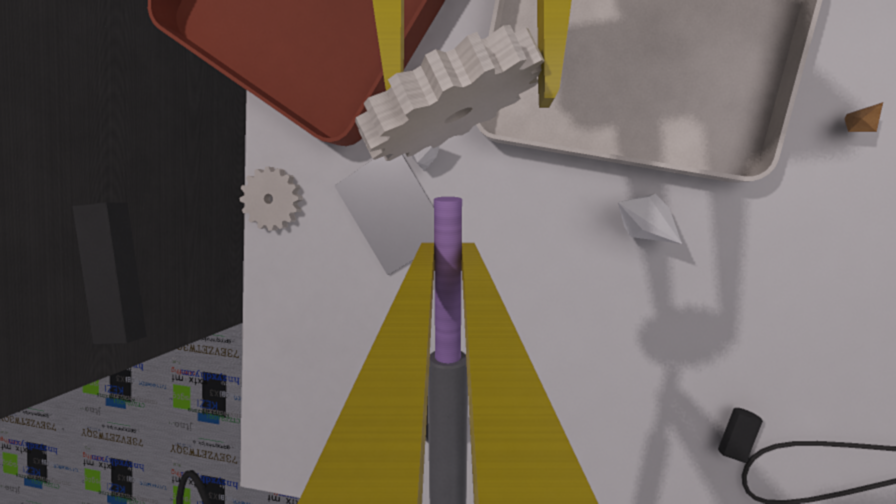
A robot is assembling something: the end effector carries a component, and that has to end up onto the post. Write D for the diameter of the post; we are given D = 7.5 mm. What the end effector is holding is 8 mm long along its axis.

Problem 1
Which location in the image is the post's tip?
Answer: x=447, y=198
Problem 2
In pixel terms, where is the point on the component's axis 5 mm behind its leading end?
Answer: x=449, y=97
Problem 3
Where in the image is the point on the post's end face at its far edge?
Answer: x=448, y=196
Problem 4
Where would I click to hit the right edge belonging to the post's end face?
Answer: x=462, y=199
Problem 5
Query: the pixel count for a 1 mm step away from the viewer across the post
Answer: 0.7
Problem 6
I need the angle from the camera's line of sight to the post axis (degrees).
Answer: 79 degrees
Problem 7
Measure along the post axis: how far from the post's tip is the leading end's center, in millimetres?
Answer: 21 mm
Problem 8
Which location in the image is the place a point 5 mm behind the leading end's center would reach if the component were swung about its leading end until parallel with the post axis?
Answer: x=458, y=94
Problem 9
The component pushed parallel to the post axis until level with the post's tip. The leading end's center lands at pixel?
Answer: x=457, y=200
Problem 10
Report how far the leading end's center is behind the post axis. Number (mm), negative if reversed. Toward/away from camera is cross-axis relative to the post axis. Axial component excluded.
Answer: -2
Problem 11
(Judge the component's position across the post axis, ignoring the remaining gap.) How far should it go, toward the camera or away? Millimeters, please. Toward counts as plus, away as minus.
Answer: -2 mm
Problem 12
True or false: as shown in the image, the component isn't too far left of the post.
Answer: True
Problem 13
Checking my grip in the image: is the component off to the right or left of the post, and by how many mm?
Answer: Right, 3 mm
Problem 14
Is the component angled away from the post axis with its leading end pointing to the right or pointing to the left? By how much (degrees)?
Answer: right, 26 degrees
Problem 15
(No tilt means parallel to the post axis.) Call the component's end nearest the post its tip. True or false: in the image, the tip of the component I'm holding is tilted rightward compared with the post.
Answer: True
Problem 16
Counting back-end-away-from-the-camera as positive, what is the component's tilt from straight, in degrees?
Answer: 17 degrees
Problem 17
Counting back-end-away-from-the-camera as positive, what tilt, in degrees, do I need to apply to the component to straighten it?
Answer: -17 degrees
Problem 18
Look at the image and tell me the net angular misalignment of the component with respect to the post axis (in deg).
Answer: 31 degrees
